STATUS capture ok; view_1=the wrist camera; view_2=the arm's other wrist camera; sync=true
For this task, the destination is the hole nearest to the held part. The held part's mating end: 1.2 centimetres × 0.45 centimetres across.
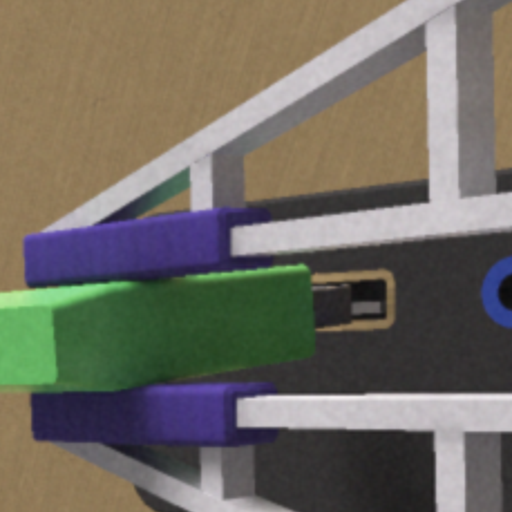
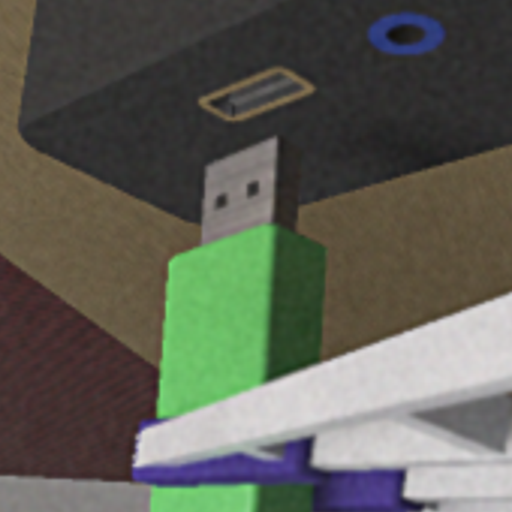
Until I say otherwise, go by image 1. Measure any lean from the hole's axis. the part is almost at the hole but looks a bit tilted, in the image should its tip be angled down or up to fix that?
its tip should be angled down.
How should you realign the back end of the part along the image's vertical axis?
Tilt it up
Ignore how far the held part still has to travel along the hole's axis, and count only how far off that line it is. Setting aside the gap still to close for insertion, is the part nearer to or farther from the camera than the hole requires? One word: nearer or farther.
nearer
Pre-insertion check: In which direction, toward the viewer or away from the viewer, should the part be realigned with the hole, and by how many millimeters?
Away from the viewer, 1 mm
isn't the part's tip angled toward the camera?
no
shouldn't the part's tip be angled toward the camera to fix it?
yes
